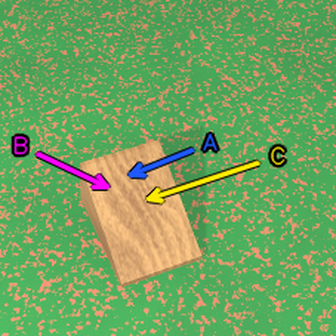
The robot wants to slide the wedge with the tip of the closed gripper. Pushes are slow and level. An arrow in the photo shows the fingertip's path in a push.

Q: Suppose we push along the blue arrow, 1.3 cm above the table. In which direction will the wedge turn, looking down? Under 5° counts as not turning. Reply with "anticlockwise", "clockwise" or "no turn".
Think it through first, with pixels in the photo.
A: The push goes from (192, 150) to (131, 174).
In the photo, it goes mostly left.
The center of mass is at (134, 205). Projected to the push's height, it's at (134, 200).
The push's line passes above the center of mass.
Pushing left, above the center of mass, turns it counterclockwise.
Answer: anticlockwise
